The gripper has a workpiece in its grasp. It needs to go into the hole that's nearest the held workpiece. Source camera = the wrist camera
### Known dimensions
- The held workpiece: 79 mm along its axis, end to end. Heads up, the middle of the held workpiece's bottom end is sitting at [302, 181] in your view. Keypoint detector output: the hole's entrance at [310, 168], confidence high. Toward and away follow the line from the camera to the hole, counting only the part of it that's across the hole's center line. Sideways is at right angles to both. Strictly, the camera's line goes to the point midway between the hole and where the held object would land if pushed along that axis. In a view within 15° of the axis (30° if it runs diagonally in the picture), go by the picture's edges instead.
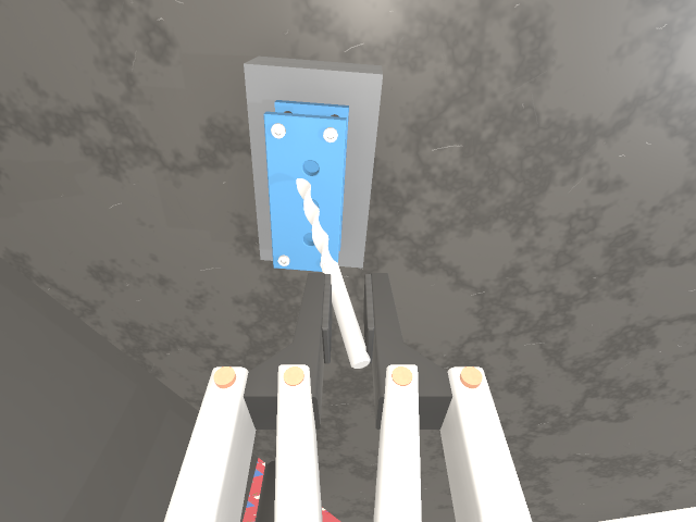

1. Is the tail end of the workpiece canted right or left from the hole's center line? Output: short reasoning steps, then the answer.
Leading end at [302, 181]
50 mm back along its center line: [334, 281]
If it were straight, that would be at [276, 251]
The difference has a component of 67.3 px right
At about 3.33 px/mm, that's 67.3 / 3.33 = 20.2 mm
Its tail end leans asin(20.2 / 50) = 24° that way, so its leading end points left
Final answer: right
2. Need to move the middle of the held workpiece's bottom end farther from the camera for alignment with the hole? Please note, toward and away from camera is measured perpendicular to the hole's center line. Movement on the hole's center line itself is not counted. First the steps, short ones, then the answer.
Leading end at [302, 181], hole at [310, 168]
Gap along the axis ≈ 5.0 mm
Pushed straight in, it lands at [304, 176]
Its miss has a component of 9.7 px farther from the camera
Scale that way ≈ 2.32 px/mm
Offset = 9.7 / 2.32 = 4.2 mm
Final answer: no
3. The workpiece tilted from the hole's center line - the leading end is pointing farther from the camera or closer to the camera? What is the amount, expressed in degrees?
closer, 9 degrees
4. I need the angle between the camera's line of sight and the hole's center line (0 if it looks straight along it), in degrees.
23 degrees
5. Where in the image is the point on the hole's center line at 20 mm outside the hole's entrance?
[303, 189]
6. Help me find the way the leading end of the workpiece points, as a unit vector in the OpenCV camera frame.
[-0.27, -0.75, 0.60]
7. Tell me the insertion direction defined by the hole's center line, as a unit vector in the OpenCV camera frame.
[0.05, -0.57, 0.82]
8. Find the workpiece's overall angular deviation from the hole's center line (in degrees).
25 degrees
